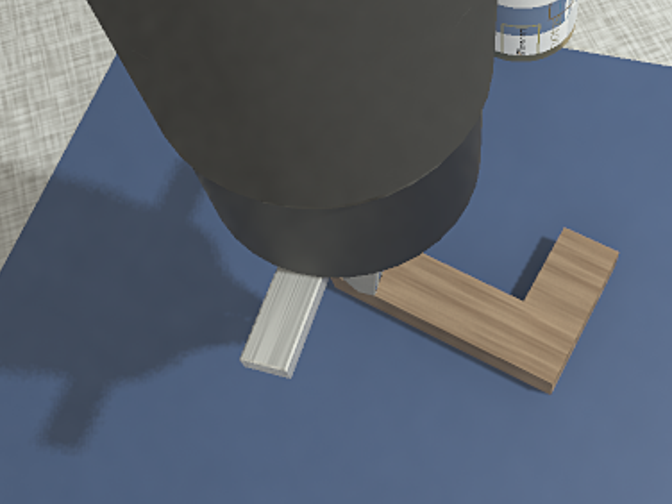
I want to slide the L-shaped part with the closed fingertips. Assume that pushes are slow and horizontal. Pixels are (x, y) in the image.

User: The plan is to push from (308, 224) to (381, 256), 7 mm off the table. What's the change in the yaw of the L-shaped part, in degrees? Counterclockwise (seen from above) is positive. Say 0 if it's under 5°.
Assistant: 0
